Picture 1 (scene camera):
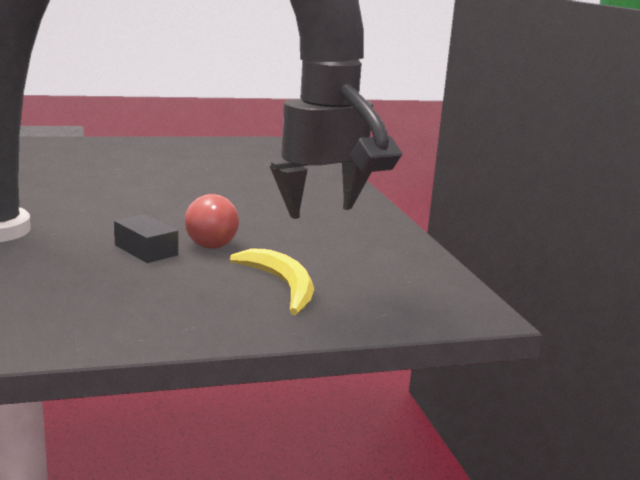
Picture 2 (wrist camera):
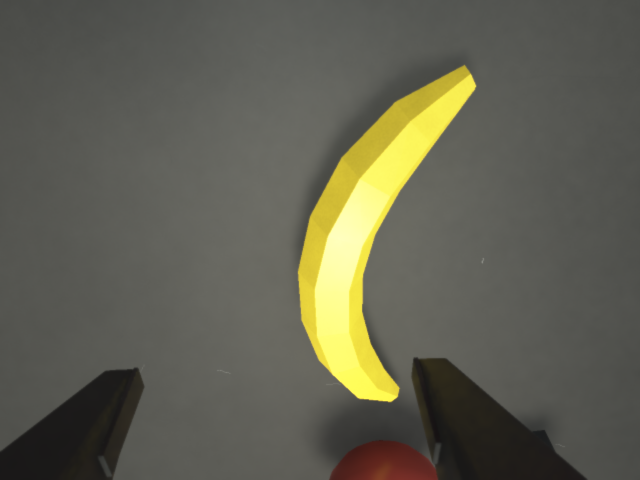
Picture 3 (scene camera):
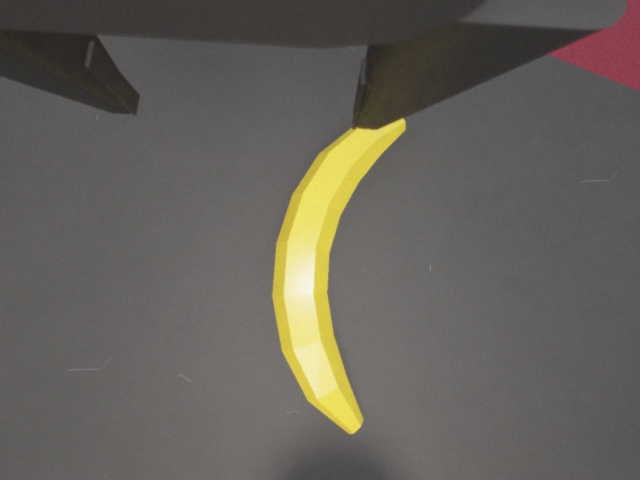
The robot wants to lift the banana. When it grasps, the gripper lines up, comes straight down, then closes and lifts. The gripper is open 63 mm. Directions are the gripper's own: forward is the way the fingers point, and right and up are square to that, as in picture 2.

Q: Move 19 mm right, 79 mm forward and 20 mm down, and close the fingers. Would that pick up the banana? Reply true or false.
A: true

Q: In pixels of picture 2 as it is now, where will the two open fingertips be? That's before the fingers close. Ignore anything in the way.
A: [258, 256] and [416, 250]

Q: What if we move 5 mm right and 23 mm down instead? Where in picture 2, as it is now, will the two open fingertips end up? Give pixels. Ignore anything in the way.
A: [183, 438] and [425, 429]

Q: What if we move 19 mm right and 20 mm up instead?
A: [209, 307] and [508, 297]

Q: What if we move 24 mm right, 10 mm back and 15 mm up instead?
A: [231, 358] and [546, 347]

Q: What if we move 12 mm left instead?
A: [91, 378] and [361, 368]

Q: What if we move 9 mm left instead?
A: [104, 378] and [375, 368]

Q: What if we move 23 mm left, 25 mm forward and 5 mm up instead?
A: [81, 295] and [313, 287]
